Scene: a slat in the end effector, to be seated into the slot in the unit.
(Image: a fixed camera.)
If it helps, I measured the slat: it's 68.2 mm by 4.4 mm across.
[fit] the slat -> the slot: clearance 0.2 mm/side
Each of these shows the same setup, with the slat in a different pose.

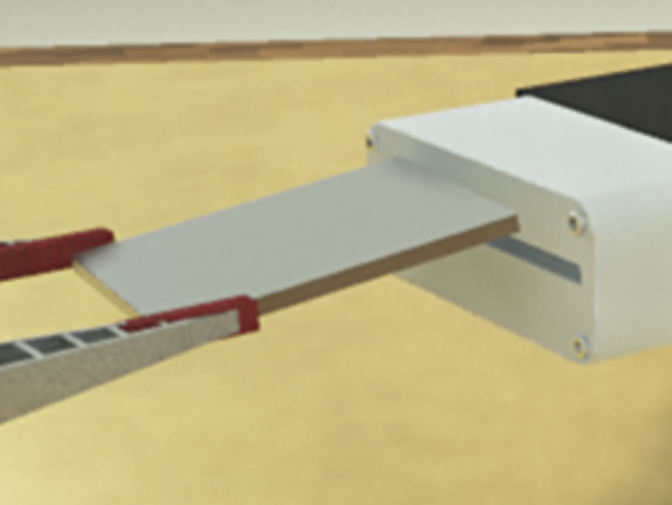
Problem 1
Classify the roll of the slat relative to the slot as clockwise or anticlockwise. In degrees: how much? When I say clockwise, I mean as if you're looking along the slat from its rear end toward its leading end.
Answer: Anticlockwise, 1.8°
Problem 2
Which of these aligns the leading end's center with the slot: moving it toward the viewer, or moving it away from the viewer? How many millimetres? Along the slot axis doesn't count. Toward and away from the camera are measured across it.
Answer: Toward, 8.4 mm
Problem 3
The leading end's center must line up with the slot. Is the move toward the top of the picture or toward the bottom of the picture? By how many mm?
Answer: Down, 13.7 mm
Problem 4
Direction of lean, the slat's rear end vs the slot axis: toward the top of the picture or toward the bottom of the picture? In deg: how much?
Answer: Down, 6.0°
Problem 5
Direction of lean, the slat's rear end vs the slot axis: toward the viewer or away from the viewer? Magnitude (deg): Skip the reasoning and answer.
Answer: Away, 8.4°

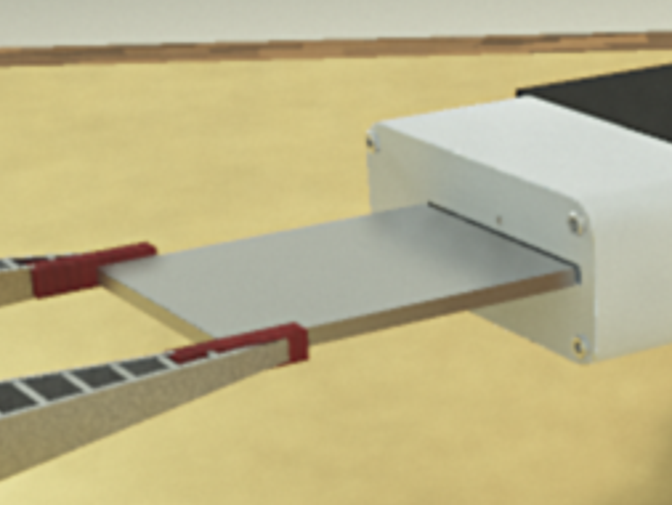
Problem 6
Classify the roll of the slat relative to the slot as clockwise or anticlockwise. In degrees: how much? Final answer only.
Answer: 0.0°
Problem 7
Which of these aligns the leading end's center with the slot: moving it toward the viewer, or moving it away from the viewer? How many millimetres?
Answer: 0.0 mm
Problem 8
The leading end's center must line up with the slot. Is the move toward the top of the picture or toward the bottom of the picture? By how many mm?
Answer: 0.0 mm
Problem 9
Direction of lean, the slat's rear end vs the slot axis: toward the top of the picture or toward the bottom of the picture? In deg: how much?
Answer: 0.0°
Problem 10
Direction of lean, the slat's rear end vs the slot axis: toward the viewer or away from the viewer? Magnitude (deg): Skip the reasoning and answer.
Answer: 0.0°

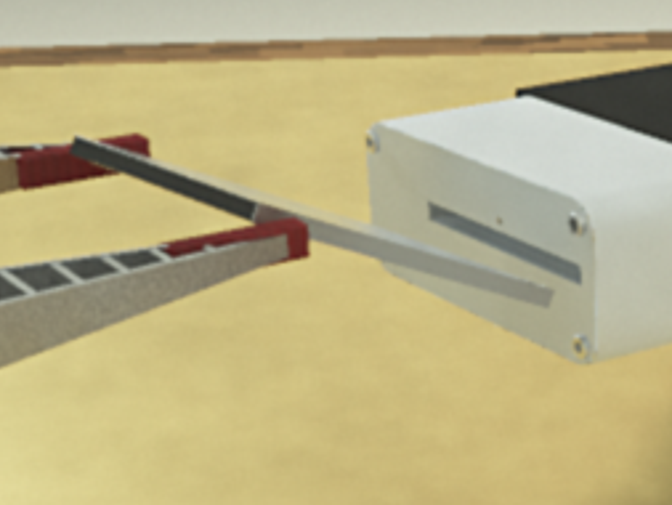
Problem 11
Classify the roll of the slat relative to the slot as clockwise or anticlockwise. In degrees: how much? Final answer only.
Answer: Anticlockwise, 0.3°
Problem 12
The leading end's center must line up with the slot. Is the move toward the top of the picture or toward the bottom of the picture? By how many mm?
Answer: Up, 3.1 mm
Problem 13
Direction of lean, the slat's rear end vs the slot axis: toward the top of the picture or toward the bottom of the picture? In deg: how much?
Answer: Up, 21.1°
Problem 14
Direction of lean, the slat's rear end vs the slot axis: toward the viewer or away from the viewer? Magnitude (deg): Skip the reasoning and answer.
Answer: Toward, 17.5°

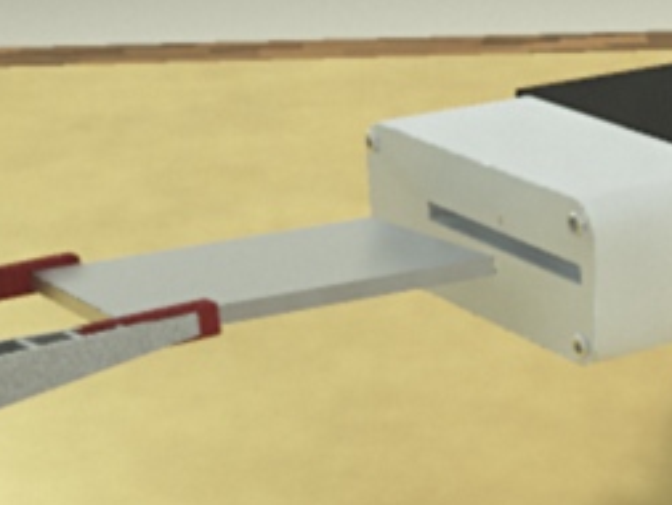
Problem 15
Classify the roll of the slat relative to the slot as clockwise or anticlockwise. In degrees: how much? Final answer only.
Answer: Anticlockwise, 5.9°
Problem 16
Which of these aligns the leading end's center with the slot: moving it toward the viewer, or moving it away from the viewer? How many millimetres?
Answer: Toward, 7.6 mm
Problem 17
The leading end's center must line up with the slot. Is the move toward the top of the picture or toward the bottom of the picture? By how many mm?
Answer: Down, 2.8 mm
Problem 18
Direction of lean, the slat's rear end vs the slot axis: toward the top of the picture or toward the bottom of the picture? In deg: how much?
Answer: Up, 1.8°
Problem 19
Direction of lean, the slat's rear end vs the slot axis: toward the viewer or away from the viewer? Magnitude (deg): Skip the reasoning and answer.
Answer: Away, 4.5°

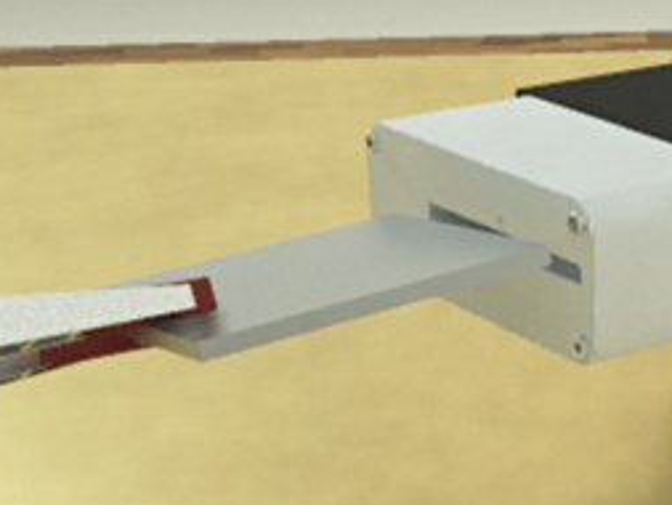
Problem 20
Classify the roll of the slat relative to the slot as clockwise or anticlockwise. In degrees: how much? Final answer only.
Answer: Anticlockwise, 6.4°
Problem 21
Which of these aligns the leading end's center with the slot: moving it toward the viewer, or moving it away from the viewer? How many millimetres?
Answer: Away, 8.3 mm
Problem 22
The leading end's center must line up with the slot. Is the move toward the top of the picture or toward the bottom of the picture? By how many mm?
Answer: Down, 2.6 mm
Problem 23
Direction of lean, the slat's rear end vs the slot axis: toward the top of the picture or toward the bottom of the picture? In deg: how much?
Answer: Down, 2.8°
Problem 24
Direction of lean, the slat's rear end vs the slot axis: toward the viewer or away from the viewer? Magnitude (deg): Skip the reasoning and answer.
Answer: Toward, 0.5°

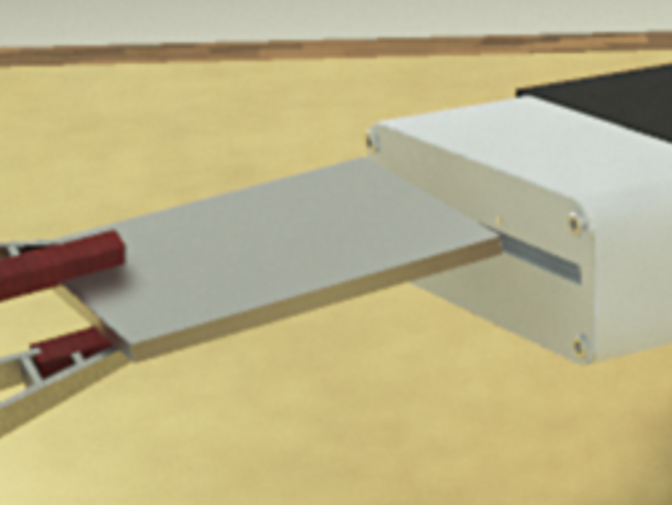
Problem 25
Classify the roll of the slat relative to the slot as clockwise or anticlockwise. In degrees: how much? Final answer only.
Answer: Clockwise, 2.7°
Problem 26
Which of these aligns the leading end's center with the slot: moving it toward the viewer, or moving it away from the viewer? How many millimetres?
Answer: Away, 5.3 mm
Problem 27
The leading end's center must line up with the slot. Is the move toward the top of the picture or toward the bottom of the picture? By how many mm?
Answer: Down, 12.2 mm
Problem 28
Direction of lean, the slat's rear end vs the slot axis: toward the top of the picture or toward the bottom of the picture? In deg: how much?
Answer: Down, 4.2°
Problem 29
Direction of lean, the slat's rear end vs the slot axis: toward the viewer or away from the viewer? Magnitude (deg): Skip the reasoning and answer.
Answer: Away, 4.9°

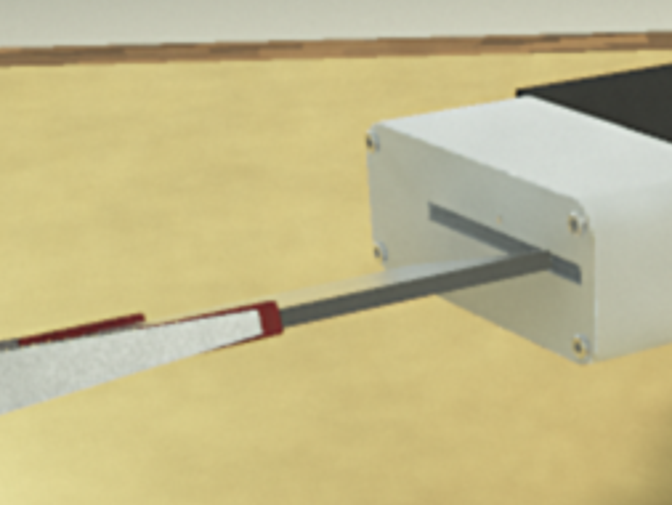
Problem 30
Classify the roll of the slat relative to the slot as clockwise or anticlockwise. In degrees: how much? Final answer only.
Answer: Anticlockwise, 16.7°
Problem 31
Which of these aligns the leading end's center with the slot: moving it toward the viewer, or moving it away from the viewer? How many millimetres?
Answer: Toward, 2.4 mm
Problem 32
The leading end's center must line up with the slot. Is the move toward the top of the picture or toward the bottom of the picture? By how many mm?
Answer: Up, 4.7 mm
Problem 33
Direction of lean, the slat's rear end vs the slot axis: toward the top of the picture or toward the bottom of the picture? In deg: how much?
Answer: 0.0°
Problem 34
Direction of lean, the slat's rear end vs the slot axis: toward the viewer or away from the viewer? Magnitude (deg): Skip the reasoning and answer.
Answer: 0.0°

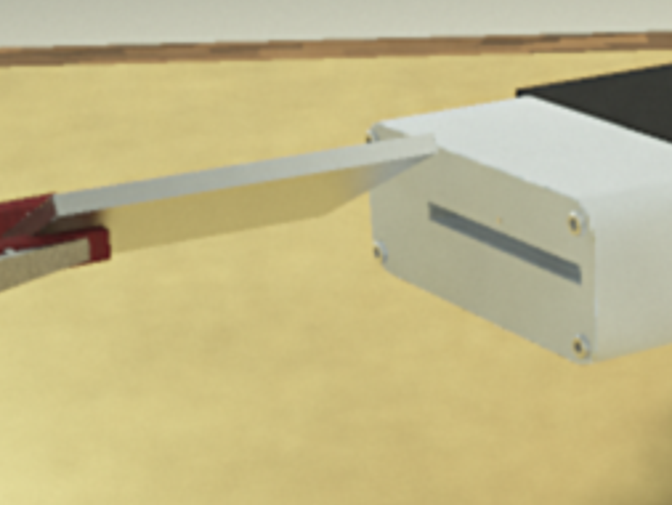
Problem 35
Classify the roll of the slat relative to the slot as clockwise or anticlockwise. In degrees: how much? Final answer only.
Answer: Anticlockwise, 25.1°
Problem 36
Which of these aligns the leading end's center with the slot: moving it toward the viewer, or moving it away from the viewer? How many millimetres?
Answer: Toward, 2.6 mm
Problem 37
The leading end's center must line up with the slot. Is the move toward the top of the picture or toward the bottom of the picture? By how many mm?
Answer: Down, 20.5 mm
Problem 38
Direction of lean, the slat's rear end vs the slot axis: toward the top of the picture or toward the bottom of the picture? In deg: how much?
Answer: Up, 0.7°
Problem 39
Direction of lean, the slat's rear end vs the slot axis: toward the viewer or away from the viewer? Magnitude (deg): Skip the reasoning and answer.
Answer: Away, 1.9°
